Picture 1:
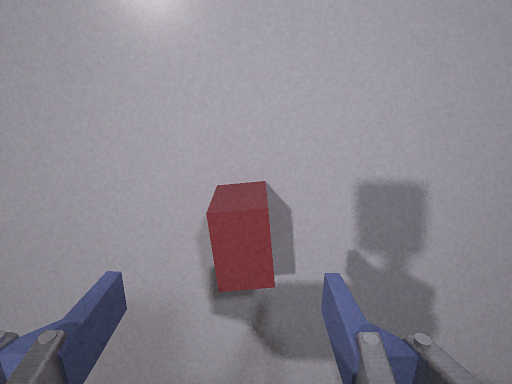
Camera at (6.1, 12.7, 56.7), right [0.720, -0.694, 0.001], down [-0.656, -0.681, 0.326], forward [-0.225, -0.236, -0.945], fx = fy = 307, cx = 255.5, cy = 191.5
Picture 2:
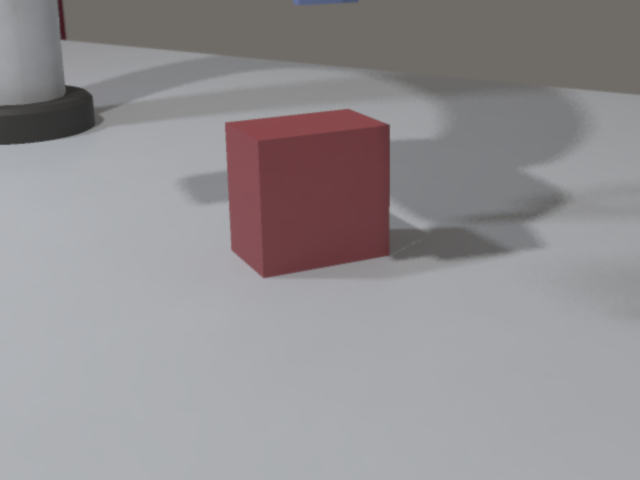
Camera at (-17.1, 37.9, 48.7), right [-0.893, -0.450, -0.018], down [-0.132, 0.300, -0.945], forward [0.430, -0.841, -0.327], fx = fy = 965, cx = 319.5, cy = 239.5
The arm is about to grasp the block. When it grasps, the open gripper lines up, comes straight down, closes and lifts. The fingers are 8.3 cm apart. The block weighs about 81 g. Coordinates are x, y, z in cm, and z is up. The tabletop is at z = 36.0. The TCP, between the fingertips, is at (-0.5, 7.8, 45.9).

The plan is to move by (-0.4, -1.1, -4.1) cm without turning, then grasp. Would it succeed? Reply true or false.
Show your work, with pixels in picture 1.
Open fingertips: (165, 260) and (314, 261)
Their height above the table: 5.8 cm
Way in: clear.
Between the pads: nothing. They close 0.7 cm short of it.
Answer: false

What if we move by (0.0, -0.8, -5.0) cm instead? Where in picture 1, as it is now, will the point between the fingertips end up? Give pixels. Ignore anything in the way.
(242, 246)

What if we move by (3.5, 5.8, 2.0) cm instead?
(157, 141)

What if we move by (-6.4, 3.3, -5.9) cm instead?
(122, 259)

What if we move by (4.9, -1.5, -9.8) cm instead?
(301, 174)
